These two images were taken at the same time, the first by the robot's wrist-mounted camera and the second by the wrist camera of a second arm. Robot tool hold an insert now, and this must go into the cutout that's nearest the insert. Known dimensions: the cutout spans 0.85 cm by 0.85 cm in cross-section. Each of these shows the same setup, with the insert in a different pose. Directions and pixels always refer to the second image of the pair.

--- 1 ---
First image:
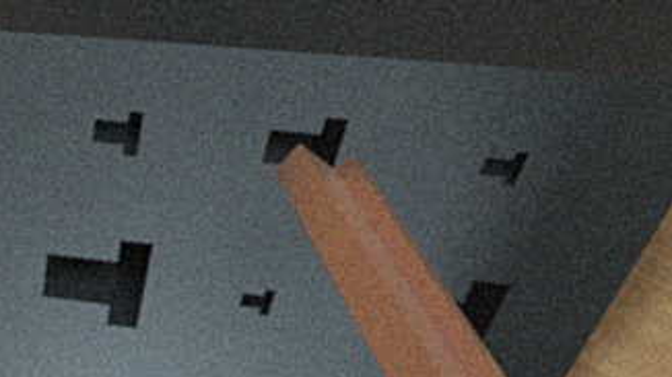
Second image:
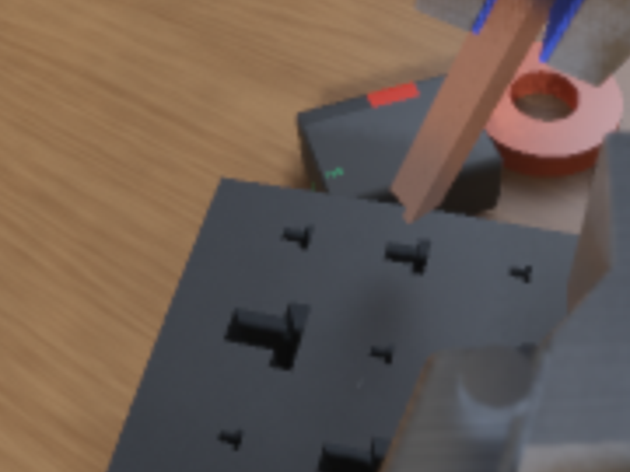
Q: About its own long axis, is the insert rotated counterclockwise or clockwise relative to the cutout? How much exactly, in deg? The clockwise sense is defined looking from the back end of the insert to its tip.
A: 35° clockwise
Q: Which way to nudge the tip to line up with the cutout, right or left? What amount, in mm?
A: 0.7 mm left
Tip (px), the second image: (409, 201)
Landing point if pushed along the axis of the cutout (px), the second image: (410, 238)

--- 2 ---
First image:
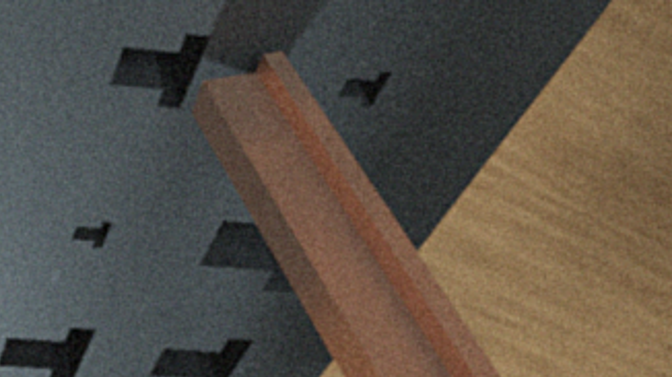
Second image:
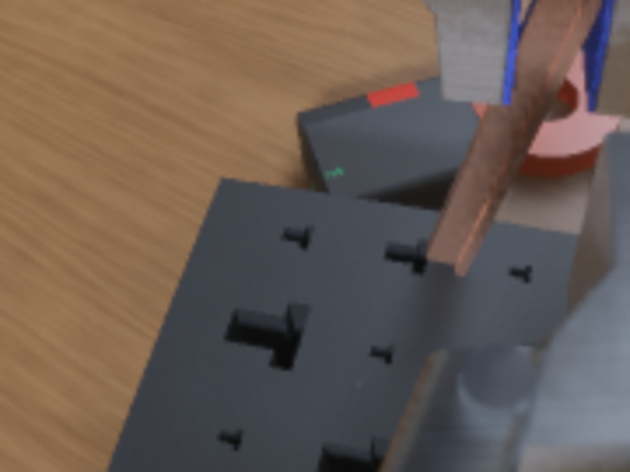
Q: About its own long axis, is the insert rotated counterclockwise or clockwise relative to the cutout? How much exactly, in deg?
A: 5° counterclockwise
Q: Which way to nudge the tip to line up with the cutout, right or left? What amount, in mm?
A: 7.7 mm left
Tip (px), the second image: (445, 256)
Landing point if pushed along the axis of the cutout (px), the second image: (445, 261)

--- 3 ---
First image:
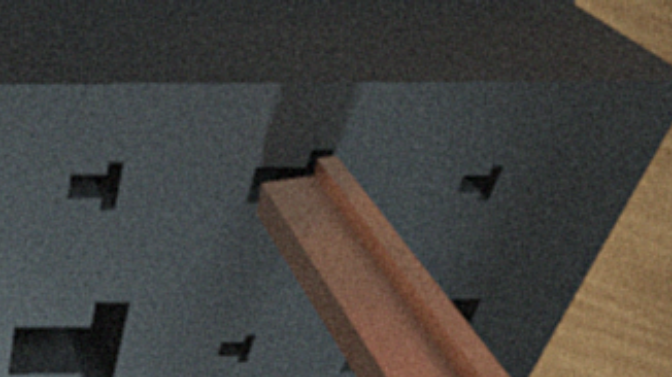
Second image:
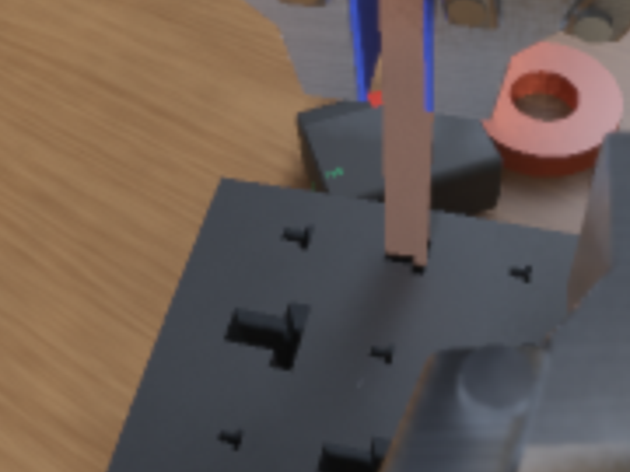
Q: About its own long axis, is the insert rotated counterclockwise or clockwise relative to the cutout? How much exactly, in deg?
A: 8° counterclockwise
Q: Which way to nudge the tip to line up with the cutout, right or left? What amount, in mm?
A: 0.1 mm left
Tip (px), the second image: (407, 248)
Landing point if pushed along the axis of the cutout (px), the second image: (407, 253)
